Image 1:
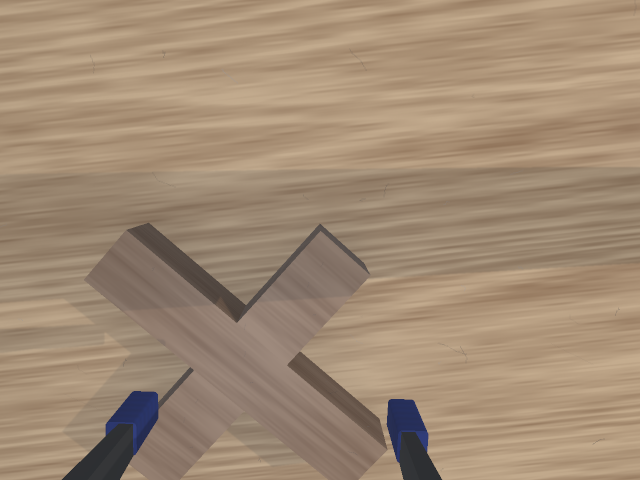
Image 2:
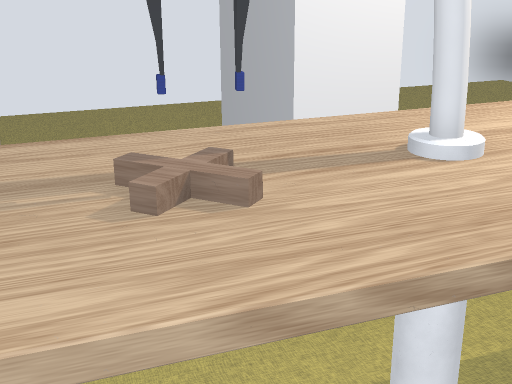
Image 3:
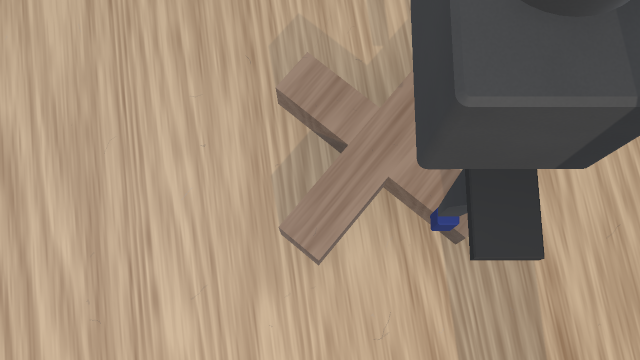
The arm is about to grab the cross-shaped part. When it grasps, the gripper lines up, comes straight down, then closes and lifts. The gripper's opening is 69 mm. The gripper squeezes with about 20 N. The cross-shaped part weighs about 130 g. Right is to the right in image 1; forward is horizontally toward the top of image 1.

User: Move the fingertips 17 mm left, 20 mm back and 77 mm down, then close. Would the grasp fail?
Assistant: No

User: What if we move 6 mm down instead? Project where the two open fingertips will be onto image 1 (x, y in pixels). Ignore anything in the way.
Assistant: [164, 396] and [384, 403]

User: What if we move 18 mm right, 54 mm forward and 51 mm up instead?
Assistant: [147, 266] and [536, 279]

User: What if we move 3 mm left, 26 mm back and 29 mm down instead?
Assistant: [180, 431] and [365, 436]

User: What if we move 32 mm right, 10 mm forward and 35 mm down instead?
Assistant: [274, 334] and [458, 340]

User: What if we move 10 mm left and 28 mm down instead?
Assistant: [157, 366] and [348, 372]

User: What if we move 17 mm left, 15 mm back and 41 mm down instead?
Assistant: [152, 390] and [328, 395]
